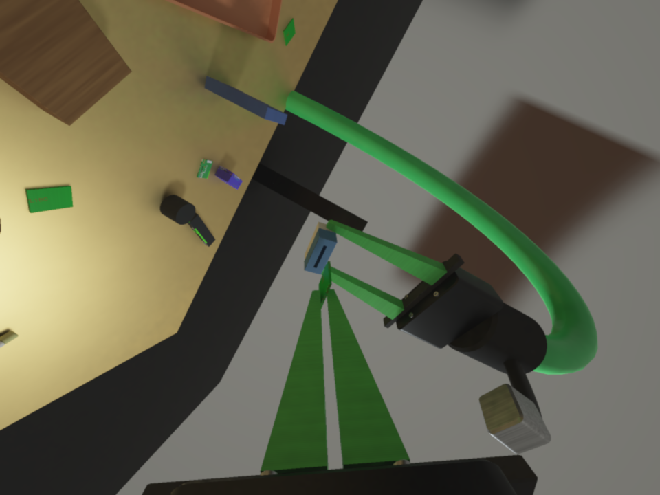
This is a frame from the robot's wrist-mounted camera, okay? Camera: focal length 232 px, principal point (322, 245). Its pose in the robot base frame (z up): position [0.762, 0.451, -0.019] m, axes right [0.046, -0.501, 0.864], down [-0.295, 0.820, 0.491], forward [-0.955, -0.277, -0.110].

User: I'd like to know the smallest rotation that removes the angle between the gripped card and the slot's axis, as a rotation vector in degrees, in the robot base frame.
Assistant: [2, -6, 8]
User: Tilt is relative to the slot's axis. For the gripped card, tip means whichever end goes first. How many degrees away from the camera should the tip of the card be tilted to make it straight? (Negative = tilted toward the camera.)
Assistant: -10°
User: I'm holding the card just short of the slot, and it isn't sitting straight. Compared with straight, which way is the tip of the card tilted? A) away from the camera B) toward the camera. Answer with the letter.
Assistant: A
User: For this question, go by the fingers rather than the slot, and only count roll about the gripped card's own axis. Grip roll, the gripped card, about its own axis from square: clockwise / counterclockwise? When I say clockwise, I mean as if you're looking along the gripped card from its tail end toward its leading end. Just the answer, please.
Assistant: Clockwise
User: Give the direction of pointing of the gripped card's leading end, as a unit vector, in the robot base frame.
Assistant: [-0.73, -0.60, -0.31]
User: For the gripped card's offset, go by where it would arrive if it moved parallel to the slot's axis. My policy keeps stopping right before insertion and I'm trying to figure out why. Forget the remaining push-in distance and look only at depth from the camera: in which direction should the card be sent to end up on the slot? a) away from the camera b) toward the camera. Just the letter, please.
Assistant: b
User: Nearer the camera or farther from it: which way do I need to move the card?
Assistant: Nearer the camera.
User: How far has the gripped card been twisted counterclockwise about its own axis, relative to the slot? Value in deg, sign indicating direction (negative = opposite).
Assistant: 2
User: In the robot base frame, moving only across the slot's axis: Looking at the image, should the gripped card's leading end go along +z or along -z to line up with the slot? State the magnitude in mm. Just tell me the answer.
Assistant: -z, 6 mm
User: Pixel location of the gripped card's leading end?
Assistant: (324, 272)
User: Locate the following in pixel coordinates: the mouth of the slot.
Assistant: (320, 257)
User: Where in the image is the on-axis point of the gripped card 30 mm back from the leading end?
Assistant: (324, 295)
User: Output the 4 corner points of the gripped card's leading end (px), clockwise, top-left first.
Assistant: (327, 260), (330, 261), (321, 284), (318, 283)
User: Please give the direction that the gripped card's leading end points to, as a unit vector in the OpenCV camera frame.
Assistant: [0.00, -0.43, 0.90]
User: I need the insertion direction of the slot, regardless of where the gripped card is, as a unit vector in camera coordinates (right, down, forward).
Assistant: [-0.03, -0.59, 0.81]
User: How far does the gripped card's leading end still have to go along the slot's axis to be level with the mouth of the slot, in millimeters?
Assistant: 8 mm
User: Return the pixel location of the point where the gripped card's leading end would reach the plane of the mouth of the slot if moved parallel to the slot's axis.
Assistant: (324, 266)
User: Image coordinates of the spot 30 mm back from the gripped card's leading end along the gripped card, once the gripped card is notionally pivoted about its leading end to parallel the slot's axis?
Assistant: (326, 300)
